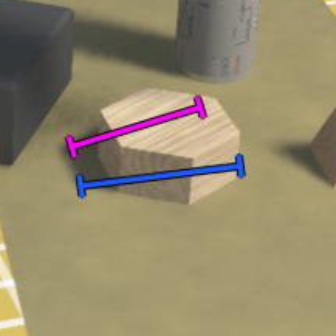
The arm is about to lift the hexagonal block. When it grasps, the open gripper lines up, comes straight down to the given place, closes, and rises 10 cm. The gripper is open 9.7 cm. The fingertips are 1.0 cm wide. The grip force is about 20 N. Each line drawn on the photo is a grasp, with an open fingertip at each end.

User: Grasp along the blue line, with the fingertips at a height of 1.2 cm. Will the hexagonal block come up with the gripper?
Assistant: No.
